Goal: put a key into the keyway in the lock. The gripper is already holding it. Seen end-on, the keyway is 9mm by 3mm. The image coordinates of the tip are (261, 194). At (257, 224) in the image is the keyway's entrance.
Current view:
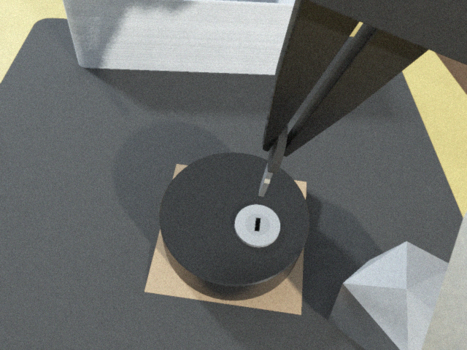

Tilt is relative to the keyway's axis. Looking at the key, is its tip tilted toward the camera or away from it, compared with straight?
toward
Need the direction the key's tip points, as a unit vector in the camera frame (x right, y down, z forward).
[-0.16, 0.66, 0.74]
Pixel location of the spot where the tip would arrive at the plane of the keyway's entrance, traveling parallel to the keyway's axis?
(254, 226)
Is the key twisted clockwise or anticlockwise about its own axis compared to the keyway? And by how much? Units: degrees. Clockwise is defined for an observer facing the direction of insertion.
0.0°
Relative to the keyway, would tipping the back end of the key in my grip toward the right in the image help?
No
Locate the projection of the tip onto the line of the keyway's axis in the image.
(265, 191)
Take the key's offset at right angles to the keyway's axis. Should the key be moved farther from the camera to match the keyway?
Yes
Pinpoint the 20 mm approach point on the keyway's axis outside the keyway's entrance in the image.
(261, 208)
